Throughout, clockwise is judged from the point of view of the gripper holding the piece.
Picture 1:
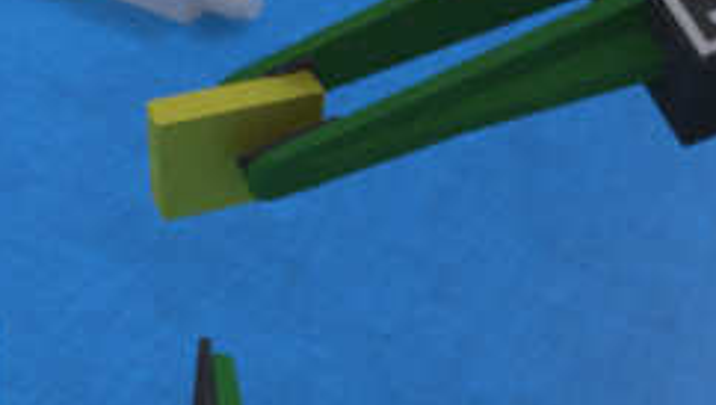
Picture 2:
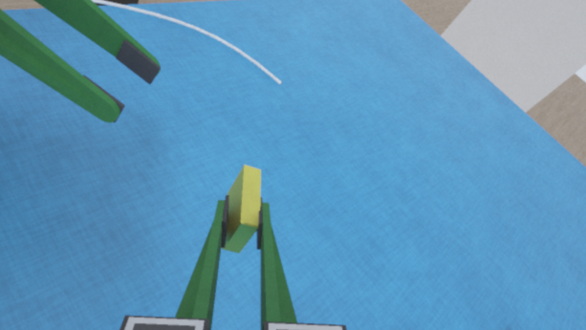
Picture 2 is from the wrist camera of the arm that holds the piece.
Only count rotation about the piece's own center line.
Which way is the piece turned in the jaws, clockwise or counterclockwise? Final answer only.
clockwise
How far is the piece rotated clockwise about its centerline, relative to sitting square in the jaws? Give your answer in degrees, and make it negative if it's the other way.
20
